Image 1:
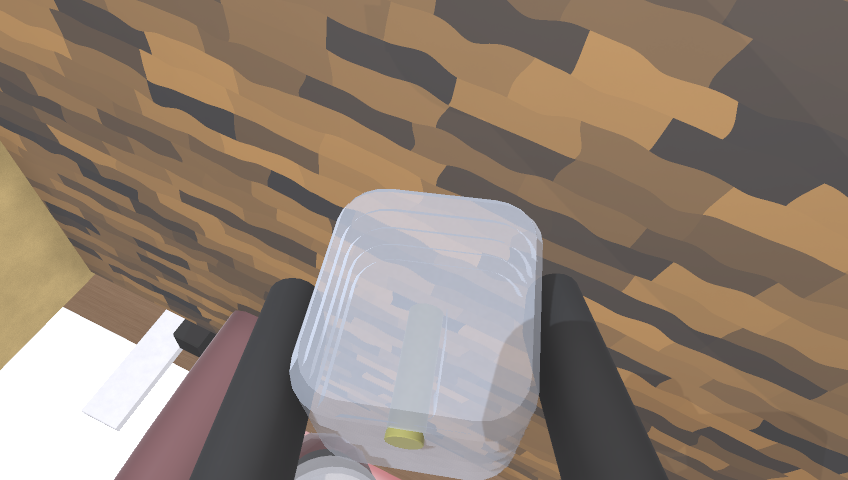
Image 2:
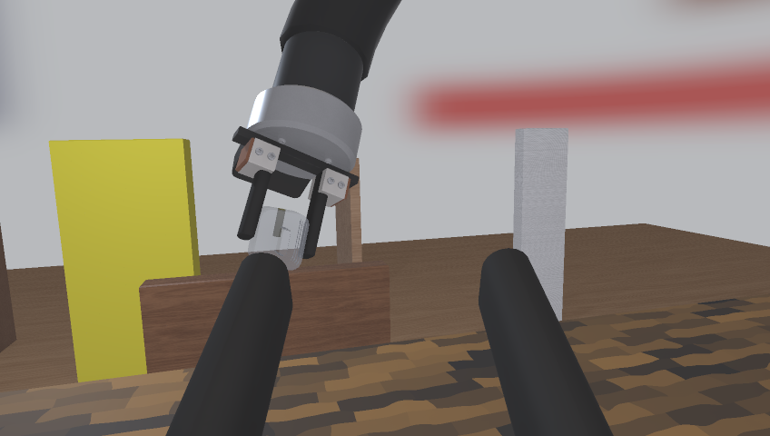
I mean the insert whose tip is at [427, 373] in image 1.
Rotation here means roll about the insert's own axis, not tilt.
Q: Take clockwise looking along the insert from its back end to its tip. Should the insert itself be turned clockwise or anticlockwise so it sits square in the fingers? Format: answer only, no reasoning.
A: Anticlockwise
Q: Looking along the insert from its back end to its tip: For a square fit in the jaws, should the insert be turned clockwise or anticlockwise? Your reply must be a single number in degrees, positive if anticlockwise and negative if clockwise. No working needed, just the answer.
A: 9.8
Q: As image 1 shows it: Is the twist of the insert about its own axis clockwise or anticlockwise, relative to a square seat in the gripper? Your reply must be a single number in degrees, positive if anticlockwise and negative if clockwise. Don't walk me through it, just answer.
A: -9.8
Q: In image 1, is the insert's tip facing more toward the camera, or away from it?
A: Away
